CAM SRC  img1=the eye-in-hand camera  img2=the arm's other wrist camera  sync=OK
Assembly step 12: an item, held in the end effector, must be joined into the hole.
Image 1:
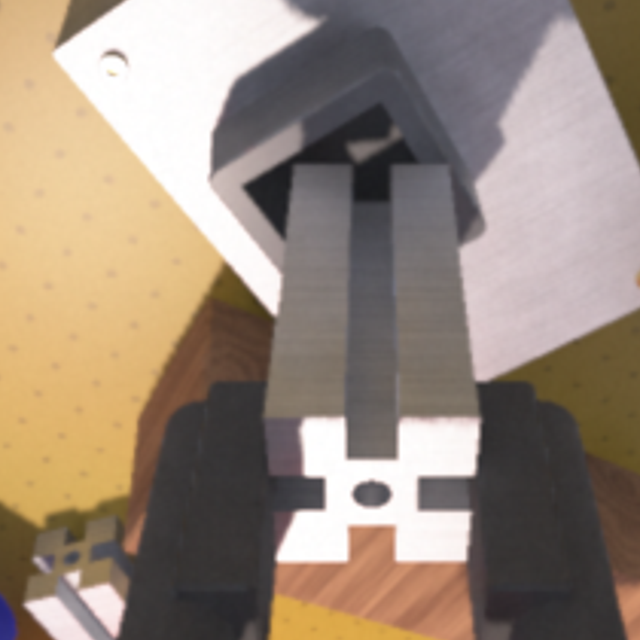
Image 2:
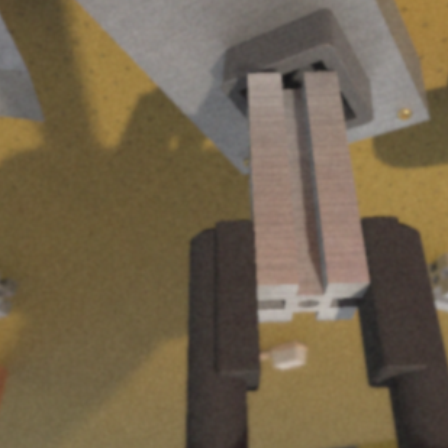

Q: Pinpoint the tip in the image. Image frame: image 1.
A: (371, 232)
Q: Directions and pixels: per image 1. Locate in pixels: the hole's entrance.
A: (351, 206)
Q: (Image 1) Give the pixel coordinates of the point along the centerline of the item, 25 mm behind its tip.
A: (371, 340)
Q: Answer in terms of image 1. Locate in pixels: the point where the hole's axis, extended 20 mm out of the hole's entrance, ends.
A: (363, 294)
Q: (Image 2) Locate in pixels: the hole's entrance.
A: (299, 104)
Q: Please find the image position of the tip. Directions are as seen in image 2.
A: (289, 101)
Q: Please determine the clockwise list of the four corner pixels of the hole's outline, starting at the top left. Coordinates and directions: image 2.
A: (238, 91), (321, 59), (357, 117), (280, 142)
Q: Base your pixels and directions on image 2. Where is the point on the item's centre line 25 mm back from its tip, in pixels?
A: (297, 190)
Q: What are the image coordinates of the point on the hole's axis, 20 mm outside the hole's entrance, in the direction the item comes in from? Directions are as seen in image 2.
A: (298, 170)
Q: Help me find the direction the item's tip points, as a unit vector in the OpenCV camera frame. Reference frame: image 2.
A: [-0.03, -0.86, 0.52]
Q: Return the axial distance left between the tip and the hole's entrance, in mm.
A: 2
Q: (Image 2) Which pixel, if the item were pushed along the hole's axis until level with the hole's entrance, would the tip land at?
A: (289, 95)
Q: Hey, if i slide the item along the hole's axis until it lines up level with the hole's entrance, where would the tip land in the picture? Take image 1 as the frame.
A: (370, 224)
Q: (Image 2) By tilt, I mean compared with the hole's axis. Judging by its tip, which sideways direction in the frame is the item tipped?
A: Left
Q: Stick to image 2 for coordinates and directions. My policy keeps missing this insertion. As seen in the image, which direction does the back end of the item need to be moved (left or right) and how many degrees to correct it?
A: Left, 5 degrees
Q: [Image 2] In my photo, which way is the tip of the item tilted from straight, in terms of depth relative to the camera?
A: Toward the camera
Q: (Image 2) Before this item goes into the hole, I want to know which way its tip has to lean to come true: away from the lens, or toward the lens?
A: Away from the lens
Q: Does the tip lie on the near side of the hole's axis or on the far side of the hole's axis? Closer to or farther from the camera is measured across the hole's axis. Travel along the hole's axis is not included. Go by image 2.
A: Near side
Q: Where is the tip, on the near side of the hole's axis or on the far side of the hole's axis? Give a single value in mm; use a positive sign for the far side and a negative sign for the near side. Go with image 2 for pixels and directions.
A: -3
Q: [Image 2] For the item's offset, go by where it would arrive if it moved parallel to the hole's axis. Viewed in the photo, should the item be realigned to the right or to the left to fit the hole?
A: Right
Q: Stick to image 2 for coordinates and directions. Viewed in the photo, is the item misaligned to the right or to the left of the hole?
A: Left
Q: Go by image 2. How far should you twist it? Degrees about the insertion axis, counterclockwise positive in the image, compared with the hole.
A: +30
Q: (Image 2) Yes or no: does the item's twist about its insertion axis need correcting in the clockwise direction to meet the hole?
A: No
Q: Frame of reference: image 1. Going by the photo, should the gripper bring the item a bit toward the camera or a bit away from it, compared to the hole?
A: A bit toward the camera, 3 mm.
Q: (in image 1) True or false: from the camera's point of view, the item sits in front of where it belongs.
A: False
